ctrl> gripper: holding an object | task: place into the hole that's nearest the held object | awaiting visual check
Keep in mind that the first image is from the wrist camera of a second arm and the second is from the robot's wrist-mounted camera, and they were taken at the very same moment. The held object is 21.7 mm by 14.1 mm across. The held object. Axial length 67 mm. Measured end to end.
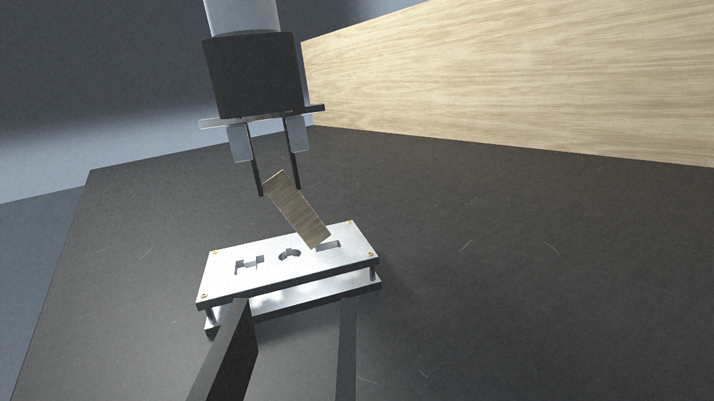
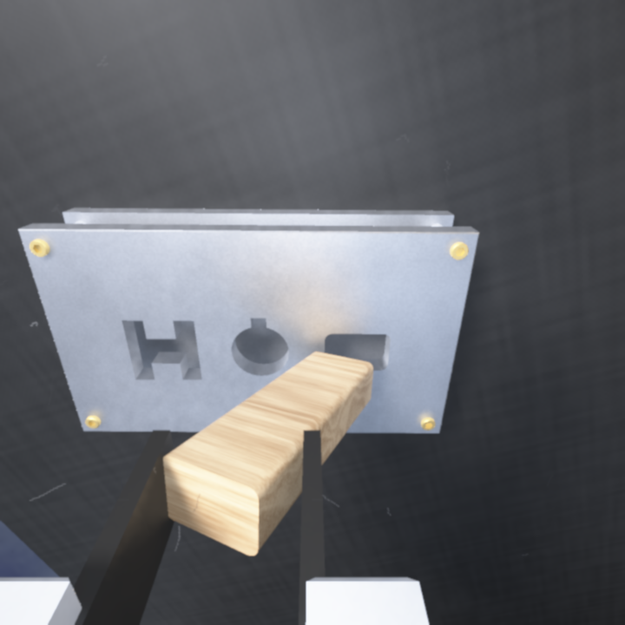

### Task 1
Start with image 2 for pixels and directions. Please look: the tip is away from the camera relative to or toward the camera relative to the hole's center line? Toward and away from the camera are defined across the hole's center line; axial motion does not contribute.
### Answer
away
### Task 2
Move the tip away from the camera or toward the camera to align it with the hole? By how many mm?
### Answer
toward, 2.7 mm
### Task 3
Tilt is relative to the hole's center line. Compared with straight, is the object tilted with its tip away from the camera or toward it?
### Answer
It's tilted with its tip away from the camera.
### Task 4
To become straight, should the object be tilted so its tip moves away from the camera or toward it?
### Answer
It should be tilted so its tip moves toward the camera.
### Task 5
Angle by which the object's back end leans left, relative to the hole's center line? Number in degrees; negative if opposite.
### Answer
23
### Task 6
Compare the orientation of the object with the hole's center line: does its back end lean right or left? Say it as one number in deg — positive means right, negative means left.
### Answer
-23
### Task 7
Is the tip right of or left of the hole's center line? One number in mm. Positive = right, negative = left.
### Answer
-6.7
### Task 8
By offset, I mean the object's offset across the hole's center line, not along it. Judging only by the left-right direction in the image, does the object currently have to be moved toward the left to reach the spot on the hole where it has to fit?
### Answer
No
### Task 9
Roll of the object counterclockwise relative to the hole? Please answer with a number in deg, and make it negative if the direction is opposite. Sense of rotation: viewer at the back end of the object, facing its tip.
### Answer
0
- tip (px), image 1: (320, 240)
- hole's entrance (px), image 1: (327, 246)
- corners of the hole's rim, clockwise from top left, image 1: (313, 245), (338, 239), (342, 246), (316, 252)
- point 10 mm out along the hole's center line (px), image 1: (326, 235)
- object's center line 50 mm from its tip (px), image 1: (284, 193)
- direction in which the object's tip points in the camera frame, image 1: [0.56, 0.80, 0.23]
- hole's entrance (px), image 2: (356, 352)
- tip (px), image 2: (340, 376)
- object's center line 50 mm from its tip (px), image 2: (257, 455)
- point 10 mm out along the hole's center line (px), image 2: (360, 369)
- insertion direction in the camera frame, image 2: [0.00, -0.44, 0.90]
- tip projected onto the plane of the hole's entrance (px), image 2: (338, 361)
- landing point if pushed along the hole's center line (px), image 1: (321, 249)
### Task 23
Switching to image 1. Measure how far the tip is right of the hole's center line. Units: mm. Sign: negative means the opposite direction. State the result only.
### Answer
-5.6
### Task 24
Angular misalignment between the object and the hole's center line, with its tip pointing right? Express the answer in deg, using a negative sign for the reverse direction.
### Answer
27
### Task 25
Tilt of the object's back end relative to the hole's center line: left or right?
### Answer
left
